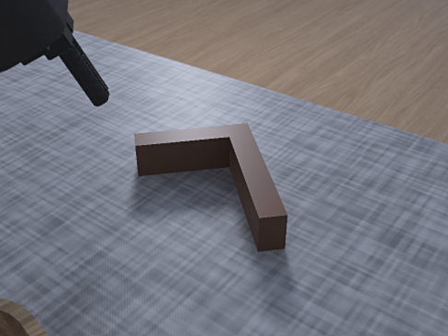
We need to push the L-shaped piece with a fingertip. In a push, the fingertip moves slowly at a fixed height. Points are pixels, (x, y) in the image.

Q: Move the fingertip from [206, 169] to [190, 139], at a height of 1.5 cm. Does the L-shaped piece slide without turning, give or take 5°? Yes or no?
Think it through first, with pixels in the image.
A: In the image, it goes mostly up.
The center of mass is at [224, 168].
The push's line passes left of the center of mass.
Pushing up, left of the center of mass, turns it clockwise.
Answer: No
